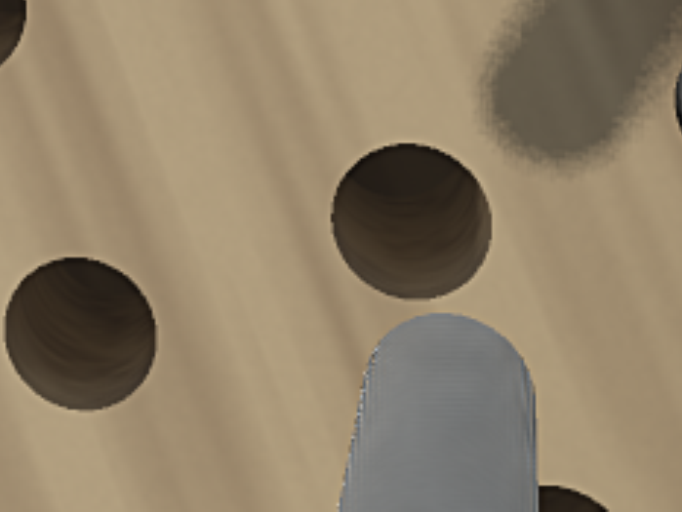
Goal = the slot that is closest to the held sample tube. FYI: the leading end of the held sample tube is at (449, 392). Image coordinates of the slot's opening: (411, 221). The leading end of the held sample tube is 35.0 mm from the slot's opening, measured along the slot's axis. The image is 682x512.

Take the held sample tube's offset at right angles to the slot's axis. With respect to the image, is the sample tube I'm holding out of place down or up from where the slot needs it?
down

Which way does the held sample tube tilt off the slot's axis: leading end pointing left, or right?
right

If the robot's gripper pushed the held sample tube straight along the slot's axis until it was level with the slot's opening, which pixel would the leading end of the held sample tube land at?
(423, 249)
